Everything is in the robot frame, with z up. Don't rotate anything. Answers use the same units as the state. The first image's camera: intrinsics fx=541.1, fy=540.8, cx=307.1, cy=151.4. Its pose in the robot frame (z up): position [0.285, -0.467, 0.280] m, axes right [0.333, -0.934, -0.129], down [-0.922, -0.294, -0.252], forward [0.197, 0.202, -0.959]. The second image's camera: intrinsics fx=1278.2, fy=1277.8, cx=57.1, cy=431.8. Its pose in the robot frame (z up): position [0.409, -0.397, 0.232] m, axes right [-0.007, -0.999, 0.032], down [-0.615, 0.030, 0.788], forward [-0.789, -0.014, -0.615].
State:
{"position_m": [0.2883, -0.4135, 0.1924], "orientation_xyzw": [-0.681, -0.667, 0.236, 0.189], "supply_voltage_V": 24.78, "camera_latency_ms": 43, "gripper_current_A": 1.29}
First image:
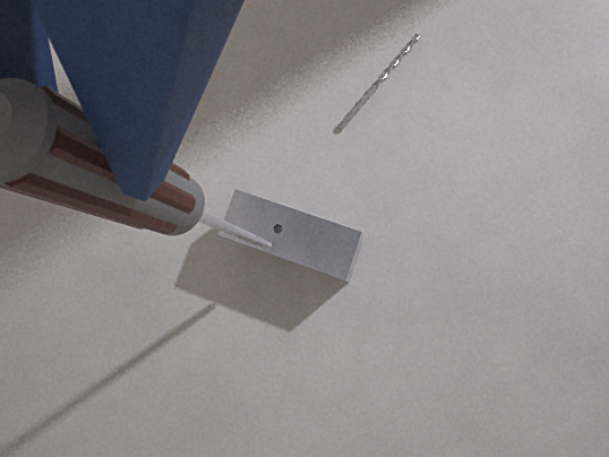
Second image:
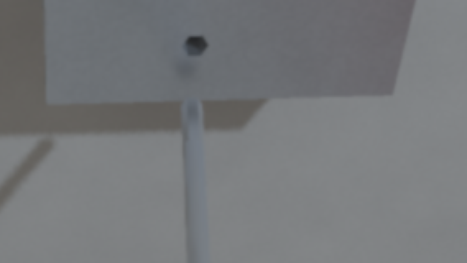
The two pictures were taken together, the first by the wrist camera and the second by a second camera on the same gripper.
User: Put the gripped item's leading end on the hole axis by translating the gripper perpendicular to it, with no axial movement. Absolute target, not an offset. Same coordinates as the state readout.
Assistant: [0.2957, -0.4139, 0.1924]
